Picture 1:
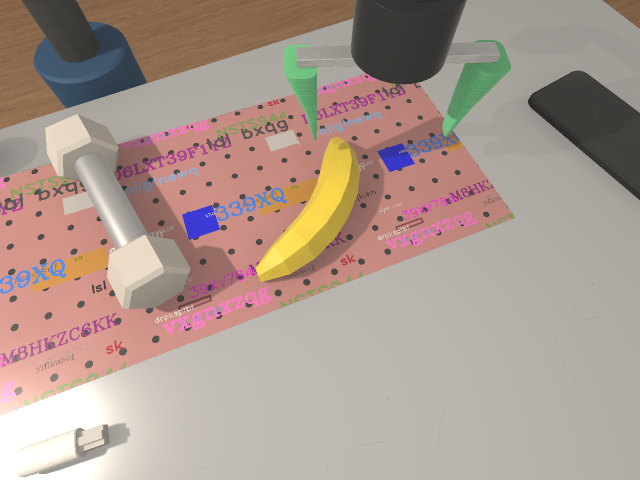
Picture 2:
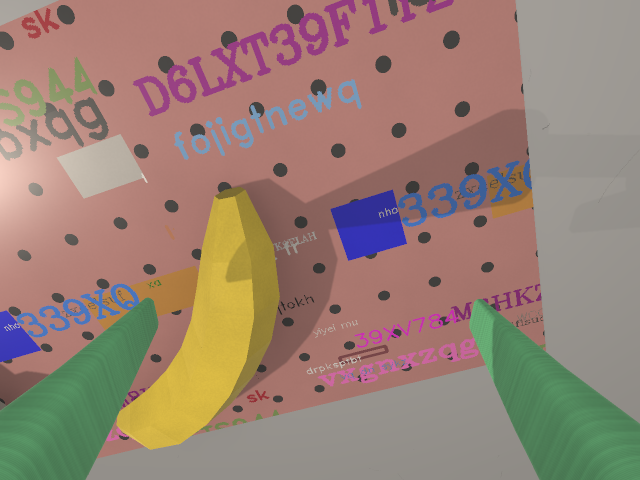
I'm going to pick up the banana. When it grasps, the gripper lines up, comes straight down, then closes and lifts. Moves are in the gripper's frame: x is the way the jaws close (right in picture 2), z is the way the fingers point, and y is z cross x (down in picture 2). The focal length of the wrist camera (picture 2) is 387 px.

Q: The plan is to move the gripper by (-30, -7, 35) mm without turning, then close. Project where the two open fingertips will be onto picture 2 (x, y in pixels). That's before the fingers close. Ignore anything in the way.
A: (108, 242) and (368, 244)

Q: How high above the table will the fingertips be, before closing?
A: 9 mm

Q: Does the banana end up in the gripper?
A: Yes.
